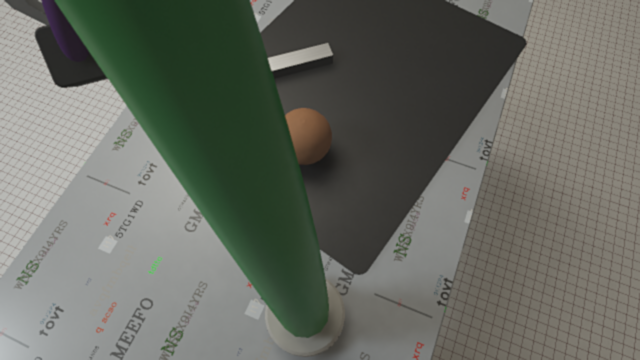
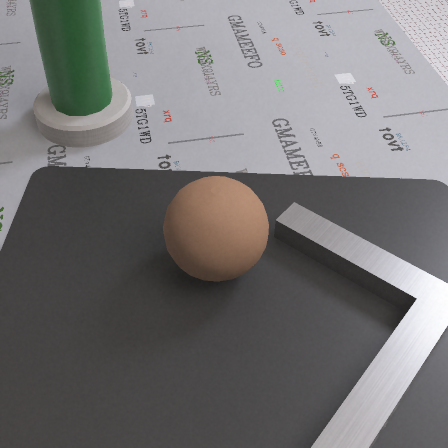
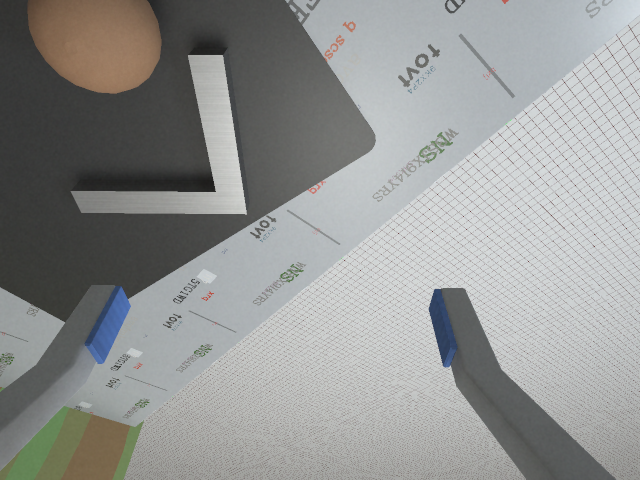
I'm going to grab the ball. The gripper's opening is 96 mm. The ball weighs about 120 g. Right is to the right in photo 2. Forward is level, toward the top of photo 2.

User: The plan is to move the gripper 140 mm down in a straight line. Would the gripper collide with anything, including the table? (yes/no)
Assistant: no
